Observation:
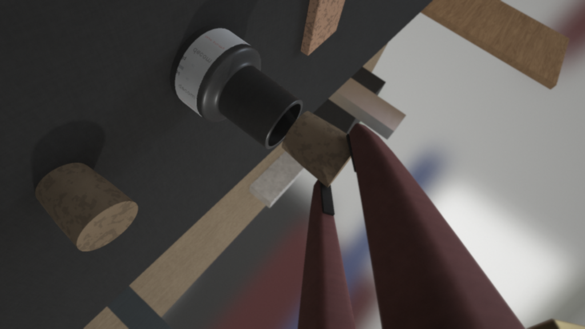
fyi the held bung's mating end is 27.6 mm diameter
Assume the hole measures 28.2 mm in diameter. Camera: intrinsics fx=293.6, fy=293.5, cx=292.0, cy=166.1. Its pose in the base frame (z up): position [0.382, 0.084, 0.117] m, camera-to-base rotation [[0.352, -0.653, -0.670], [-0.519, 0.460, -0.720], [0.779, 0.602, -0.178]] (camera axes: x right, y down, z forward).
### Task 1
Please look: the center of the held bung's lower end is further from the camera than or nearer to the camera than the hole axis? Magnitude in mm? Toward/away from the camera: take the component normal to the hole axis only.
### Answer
Further, 1 mm
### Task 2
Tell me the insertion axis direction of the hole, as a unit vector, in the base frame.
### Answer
[0.00, 0.00, -1.00]
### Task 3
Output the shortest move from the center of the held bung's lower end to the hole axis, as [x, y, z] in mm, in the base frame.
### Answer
[-0.7, 1.7, 0.0]
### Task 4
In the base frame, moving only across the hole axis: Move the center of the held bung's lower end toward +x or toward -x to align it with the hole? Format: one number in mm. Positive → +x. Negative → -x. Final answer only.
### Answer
-1
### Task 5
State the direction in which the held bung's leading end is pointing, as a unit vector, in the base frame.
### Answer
[0.00, 0.01, -1.00]
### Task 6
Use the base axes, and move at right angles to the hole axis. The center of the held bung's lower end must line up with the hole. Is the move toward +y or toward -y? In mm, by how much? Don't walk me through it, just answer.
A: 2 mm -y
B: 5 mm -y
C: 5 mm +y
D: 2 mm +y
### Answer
D
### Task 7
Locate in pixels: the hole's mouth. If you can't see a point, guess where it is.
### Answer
[284, 125]
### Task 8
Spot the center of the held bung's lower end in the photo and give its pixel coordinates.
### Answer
[295, 130]
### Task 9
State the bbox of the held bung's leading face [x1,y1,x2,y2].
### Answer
[281, 111, 309, 148]
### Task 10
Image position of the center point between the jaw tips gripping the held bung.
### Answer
[337, 157]
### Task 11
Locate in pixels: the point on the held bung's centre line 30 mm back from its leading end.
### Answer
[340, 162]
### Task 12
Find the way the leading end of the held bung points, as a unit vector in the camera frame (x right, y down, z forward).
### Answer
[-0.78, -0.60, 0.17]
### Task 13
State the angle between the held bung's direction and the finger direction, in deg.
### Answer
58°
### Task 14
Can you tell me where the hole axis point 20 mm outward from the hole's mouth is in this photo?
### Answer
[313, 147]
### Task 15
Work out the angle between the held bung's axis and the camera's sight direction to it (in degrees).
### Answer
77°
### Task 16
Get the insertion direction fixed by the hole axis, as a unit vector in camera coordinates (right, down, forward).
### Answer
[-0.78, -0.60, 0.18]
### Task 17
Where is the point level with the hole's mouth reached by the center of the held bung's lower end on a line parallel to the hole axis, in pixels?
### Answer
[286, 123]
